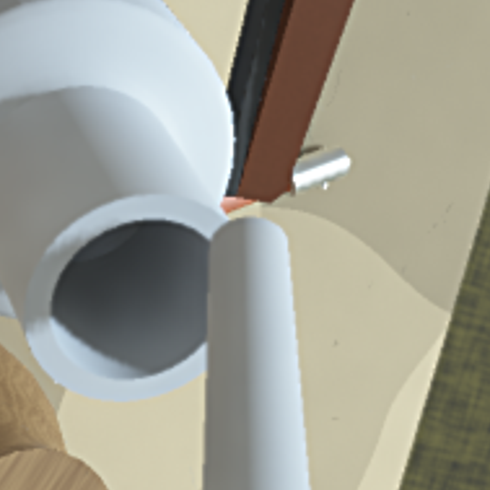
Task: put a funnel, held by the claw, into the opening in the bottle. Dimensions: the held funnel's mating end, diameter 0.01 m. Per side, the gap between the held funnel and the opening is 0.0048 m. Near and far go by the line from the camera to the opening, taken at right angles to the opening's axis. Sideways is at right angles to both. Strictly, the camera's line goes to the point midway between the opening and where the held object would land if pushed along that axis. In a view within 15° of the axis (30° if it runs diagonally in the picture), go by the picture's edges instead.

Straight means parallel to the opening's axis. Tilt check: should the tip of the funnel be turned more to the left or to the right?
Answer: left
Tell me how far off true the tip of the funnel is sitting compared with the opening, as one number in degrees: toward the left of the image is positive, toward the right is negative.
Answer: -22°
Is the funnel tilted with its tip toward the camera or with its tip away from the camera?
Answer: It's tilted 5° with its tip toward the camera.
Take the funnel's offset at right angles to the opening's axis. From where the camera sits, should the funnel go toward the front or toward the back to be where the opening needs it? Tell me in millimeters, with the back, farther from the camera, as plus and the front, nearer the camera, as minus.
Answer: +2 mm
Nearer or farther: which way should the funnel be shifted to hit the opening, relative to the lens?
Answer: Farther
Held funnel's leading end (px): (248, 245)
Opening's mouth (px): (140, 301)
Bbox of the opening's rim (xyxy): [50, 219, 227, 379]
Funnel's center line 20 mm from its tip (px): (252, 391)
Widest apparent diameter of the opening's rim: 185 px
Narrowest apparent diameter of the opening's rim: 151 px
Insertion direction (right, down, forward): [-0.30, -0.54, 0.78]
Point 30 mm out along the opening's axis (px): (231, 463)
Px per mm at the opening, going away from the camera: 7.8
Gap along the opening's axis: 0.5 cm
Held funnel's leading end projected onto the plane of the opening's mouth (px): (232, 221)
